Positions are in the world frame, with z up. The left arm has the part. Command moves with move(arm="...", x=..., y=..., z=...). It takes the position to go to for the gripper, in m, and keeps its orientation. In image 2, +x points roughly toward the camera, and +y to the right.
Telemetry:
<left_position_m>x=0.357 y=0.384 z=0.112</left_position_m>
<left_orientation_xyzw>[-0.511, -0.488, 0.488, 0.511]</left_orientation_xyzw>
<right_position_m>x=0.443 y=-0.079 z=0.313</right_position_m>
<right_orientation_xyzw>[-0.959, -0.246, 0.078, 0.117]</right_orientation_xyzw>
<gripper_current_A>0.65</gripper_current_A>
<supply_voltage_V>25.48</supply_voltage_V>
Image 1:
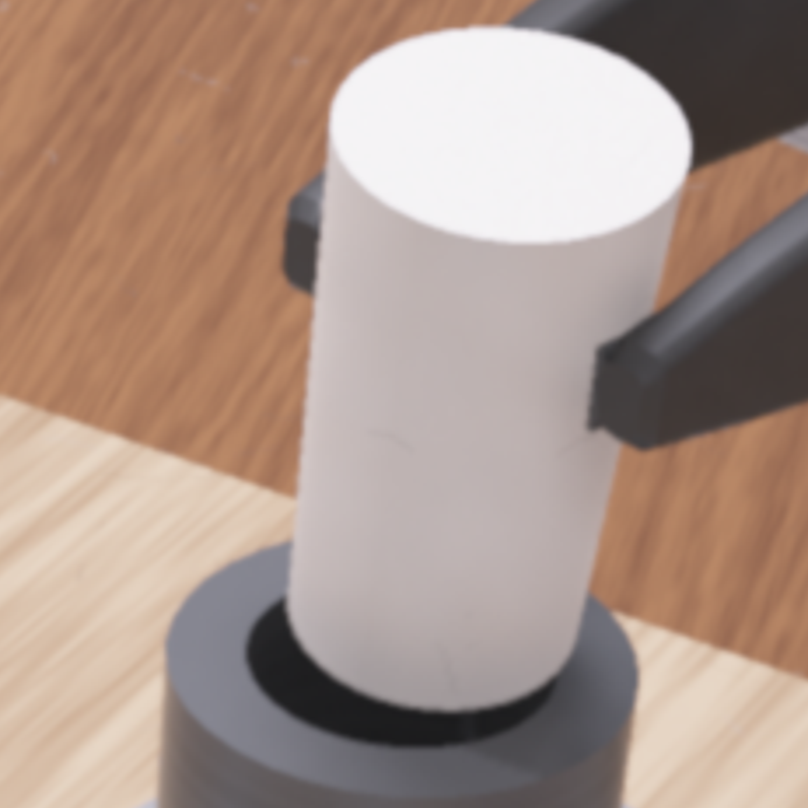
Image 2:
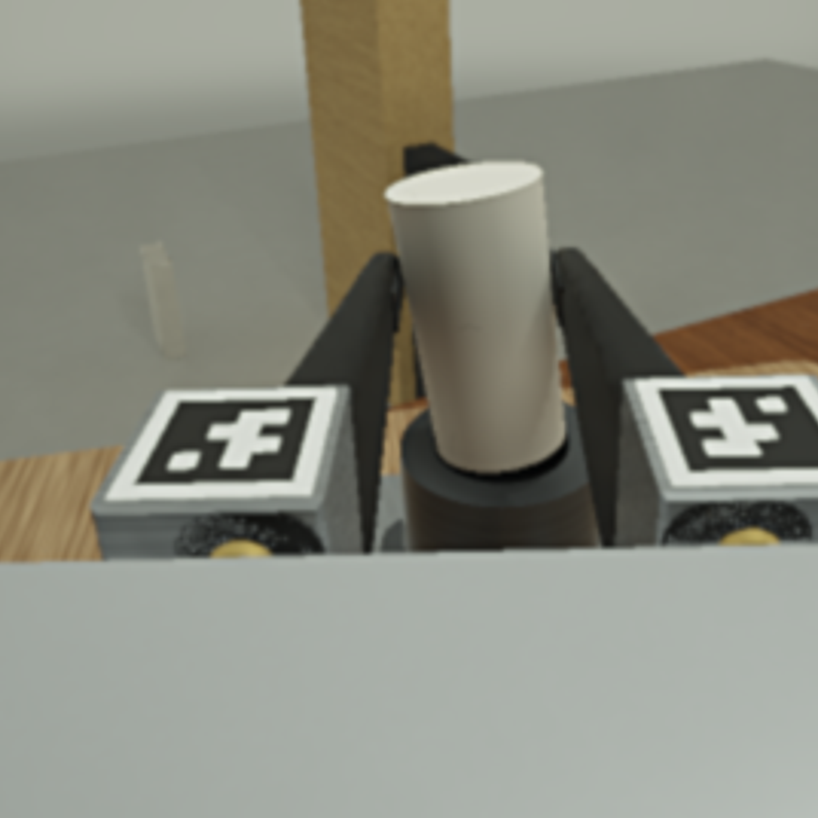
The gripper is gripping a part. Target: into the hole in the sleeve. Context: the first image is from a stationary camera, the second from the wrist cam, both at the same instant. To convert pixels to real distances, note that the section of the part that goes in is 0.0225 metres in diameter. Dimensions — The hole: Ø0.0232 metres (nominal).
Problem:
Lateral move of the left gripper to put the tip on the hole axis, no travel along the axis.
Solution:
move(arm="left", x=0.354, y=0.384, z=0.112)

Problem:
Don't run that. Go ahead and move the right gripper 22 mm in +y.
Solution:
move(arm="right", x=0.443, y=-0.057, z=0.313)
